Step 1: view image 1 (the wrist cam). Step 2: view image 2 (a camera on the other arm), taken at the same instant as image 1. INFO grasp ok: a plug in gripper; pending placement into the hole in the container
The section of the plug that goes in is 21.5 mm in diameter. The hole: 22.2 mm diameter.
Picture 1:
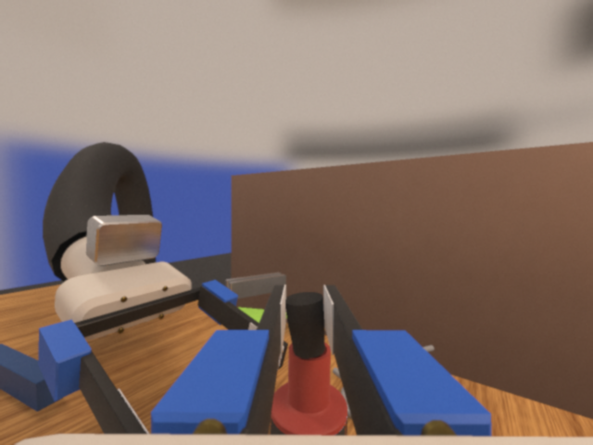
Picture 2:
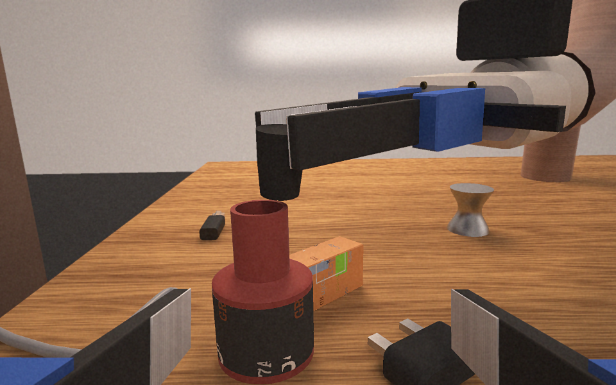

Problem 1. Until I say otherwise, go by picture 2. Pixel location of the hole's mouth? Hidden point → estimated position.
(259,207)

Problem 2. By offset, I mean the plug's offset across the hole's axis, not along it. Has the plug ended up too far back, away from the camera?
Yes

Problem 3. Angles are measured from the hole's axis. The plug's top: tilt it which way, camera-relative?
Away from the camera.

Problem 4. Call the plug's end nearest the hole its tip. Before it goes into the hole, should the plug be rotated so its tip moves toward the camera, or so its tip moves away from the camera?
It should be rotated so its tip moves toward the camera.

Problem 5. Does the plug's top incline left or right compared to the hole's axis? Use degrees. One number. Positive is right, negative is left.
3.1

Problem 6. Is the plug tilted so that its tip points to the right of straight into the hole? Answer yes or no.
no

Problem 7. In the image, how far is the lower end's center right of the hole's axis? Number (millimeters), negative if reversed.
10

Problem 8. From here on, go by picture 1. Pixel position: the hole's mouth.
(309,348)

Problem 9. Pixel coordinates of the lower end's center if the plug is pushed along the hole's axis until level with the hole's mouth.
(309,358)

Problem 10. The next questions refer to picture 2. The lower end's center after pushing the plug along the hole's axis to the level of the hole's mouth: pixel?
(280,203)

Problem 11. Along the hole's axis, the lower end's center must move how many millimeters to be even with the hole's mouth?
5 mm

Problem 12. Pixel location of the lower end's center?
(279,193)

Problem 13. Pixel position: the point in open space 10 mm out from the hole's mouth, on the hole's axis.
(258,186)

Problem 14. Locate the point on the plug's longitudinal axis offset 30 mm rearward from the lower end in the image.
(281,130)

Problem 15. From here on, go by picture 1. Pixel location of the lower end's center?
(309,349)
